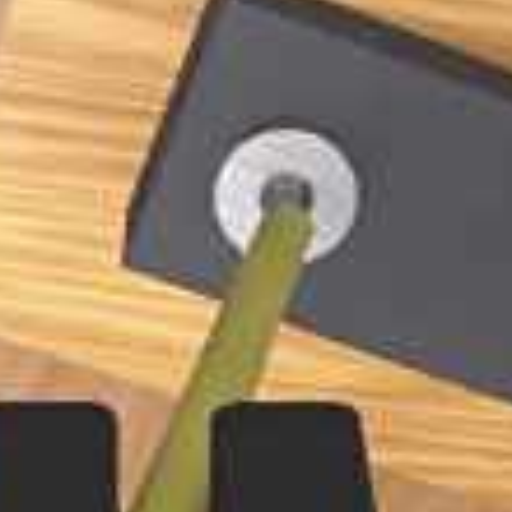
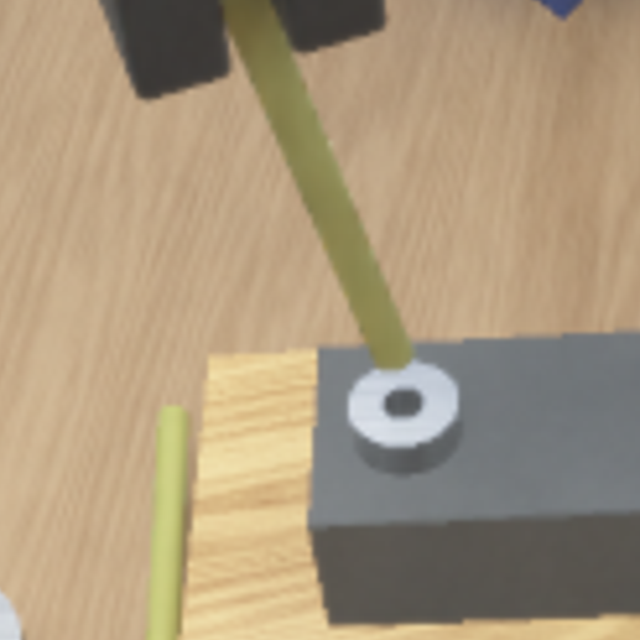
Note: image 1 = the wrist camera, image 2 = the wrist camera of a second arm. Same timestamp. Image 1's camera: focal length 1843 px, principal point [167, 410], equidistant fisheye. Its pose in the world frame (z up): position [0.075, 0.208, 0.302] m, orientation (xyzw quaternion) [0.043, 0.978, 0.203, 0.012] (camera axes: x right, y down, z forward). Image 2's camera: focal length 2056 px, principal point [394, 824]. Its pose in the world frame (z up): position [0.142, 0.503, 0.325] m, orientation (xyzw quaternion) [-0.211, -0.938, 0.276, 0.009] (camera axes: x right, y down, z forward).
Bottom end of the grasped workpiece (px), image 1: [286, 227]
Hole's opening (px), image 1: [286, 198]
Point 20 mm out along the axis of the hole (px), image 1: [295, 246]
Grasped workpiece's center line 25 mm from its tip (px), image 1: [256, 302]
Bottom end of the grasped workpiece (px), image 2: [393, 355]
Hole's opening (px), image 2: [403, 403]
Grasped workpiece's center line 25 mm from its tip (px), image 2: [349, 252]
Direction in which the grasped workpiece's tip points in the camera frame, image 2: [0.26, 0.42, 0.87]
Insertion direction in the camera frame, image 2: [0.10, 0.52, 0.85]
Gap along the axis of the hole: 1.2 cm
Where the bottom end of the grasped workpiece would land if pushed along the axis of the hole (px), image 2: [400, 406]
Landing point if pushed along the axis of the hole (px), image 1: [281, 201]

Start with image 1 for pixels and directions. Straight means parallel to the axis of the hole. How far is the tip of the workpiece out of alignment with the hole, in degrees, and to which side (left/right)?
11.0 degrees, right

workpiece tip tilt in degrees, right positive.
11.0
